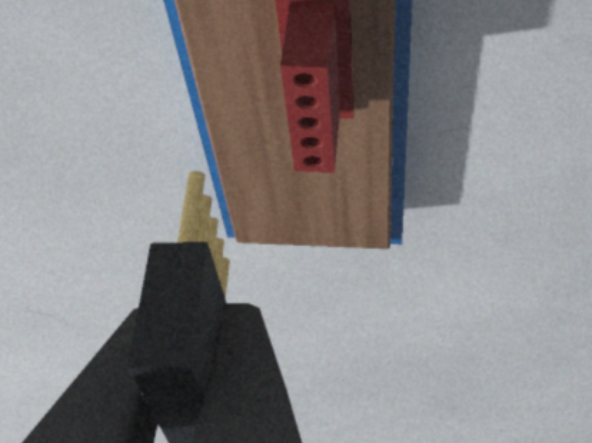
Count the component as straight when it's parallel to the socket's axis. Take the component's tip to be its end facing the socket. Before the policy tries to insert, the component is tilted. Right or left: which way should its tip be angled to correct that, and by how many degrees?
Right, 2 degrees
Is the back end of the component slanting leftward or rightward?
It slants rightward.
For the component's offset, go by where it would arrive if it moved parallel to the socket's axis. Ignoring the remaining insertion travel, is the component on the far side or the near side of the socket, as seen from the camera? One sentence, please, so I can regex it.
It is on the near side.
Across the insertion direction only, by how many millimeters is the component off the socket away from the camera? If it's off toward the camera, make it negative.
-2.1 mm
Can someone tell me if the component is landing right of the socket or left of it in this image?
It's landing left of it.
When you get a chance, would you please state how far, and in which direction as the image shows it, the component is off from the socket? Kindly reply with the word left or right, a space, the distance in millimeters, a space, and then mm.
left 10.8 mm
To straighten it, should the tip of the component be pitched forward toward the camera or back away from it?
The tip should be pitched forward toward the camera.
